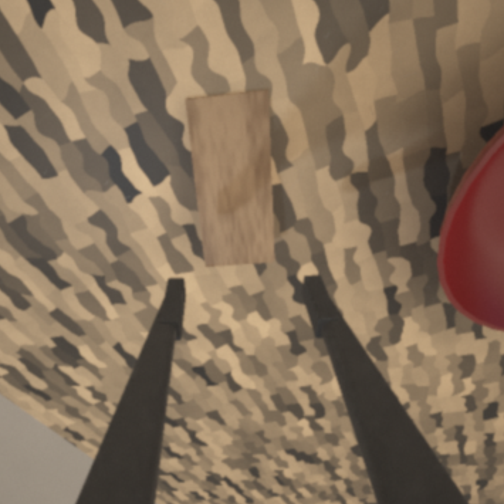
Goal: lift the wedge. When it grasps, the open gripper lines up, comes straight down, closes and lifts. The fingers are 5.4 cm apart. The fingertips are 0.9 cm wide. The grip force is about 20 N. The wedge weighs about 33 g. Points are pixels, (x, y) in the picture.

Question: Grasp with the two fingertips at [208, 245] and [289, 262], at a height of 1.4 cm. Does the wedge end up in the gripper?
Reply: No
